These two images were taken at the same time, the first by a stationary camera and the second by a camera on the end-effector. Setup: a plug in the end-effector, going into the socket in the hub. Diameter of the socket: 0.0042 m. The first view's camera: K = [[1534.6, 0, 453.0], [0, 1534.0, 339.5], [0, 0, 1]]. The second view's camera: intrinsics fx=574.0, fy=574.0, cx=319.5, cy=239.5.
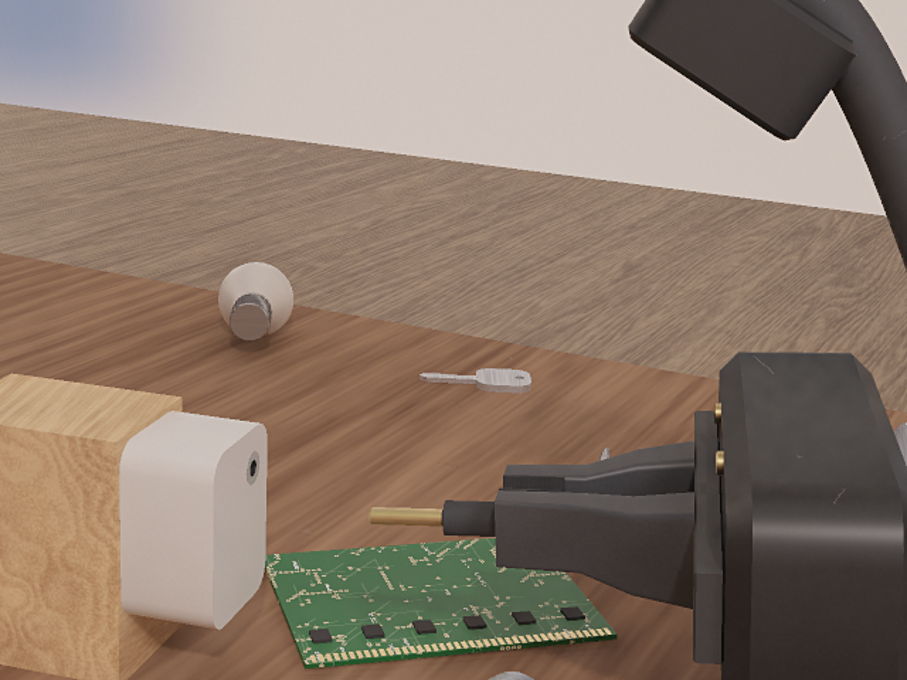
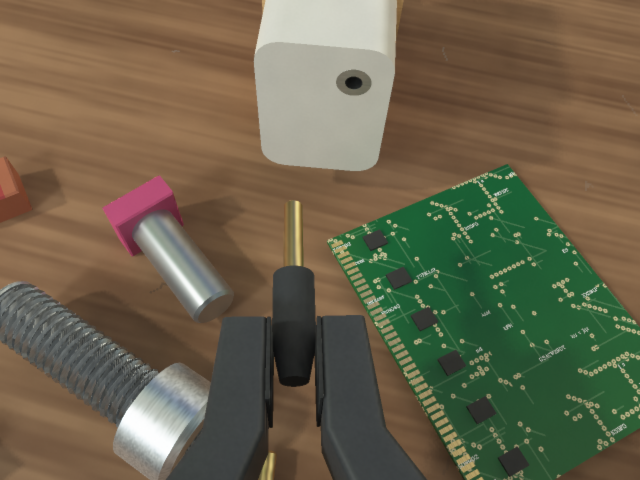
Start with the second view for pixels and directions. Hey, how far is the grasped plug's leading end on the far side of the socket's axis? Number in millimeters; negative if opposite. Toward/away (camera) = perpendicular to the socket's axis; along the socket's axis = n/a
3

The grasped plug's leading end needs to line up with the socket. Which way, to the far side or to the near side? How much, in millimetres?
near side, 3 mm

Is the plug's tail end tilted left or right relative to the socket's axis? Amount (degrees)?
right, 6.5 degrees

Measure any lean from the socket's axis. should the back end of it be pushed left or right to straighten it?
left

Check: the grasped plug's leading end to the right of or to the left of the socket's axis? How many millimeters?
left, 11 mm

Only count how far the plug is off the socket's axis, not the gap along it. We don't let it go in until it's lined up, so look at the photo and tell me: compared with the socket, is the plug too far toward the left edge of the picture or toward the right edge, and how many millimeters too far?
Toward the left edge, 11 mm

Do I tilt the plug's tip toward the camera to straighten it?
Yes.

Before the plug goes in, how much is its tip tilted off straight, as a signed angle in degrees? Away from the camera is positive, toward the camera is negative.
+4.8°

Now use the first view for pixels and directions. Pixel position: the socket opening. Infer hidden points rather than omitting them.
[252, 468]

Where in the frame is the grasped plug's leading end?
[369, 515]

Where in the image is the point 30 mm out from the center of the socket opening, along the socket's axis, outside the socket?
[368, 485]

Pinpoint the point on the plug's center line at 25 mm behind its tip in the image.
[475, 518]

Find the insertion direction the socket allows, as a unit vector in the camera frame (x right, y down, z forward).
[-0.96, -0.12, 0.24]

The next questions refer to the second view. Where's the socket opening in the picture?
[353, 82]

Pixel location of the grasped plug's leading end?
[293, 204]

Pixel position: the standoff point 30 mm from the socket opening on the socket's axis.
[345, 185]

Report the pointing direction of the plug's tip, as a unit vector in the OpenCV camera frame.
[-0.03, -0.83, 0.56]

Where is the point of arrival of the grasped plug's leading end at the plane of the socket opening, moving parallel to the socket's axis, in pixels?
[308, 87]

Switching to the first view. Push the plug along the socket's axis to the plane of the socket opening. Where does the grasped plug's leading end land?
[235, 494]

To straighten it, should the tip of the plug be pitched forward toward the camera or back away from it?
The tip should be pitched back away from the camera.

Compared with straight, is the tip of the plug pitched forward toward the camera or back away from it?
The tip is pitched forward toward the camera.
